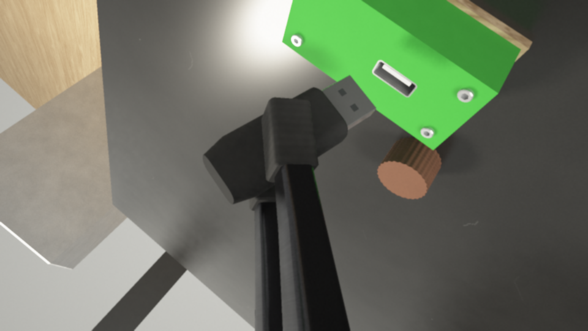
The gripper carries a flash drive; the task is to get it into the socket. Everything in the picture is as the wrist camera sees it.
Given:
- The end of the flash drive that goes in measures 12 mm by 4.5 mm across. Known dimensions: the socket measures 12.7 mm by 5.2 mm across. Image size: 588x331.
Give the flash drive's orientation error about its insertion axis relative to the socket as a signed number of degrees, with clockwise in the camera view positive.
4°
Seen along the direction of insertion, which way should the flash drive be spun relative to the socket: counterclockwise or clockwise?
It should be spun counterclockwise.
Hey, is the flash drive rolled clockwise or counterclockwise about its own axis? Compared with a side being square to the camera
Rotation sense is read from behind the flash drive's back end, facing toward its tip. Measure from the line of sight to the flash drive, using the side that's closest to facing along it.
Counterclockwise
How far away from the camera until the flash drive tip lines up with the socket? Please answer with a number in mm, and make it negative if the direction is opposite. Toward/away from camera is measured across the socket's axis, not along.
0.5
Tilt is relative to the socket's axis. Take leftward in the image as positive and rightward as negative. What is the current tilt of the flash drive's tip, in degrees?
-16°
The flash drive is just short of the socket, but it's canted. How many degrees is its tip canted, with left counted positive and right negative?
-16°
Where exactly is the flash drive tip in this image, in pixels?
[360, 95]
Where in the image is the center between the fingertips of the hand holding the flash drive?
[274, 132]
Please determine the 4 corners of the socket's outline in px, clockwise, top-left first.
[380, 60], [416, 85], [407, 96], [372, 72]
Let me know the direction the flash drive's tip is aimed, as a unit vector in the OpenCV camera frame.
[0.78, -0.50, 0.37]
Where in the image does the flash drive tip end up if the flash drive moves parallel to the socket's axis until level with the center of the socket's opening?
[382, 68]
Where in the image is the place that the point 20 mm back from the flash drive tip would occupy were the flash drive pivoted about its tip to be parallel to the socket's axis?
[322, 141]
